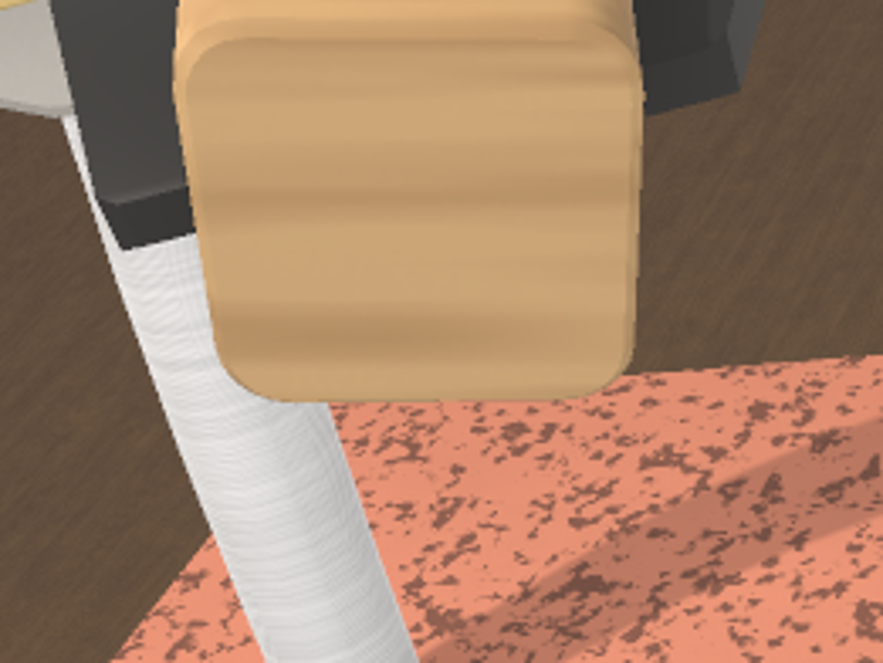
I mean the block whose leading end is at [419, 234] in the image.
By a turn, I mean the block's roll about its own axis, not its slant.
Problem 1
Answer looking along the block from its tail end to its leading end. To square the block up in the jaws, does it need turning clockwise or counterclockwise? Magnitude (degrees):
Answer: clockwise, 16°
